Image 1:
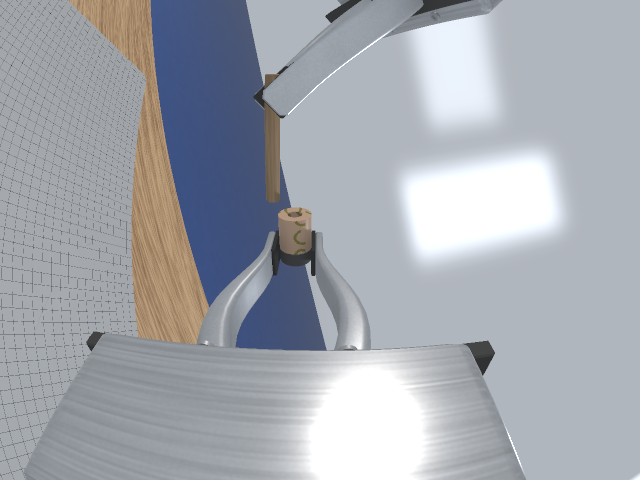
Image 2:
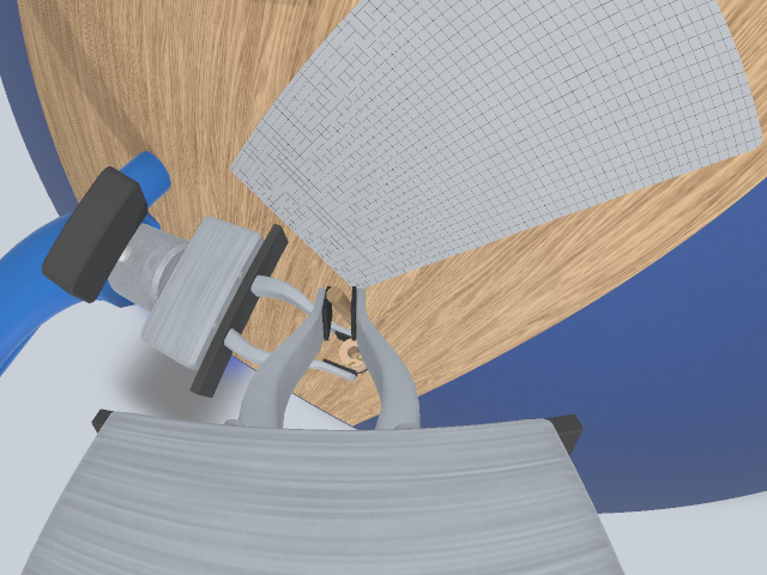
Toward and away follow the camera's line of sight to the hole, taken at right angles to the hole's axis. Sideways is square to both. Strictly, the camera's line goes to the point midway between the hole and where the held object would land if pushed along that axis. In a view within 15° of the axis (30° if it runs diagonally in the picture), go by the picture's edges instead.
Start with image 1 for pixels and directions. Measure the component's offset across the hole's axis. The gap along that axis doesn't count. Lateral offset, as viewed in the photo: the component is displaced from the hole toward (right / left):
Left

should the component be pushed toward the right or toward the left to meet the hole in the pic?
toward the right

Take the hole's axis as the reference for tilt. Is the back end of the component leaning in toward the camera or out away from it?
toward

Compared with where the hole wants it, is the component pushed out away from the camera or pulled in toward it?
Pushed out

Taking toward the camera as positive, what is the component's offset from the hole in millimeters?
-5 mm

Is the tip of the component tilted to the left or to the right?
The tip is tilted to the left.

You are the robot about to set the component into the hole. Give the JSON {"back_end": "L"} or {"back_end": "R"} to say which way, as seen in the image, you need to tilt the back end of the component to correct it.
{"back_end": "L"}

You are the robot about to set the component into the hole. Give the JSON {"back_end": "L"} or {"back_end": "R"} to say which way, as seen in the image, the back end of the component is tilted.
{"back_end": "R"}
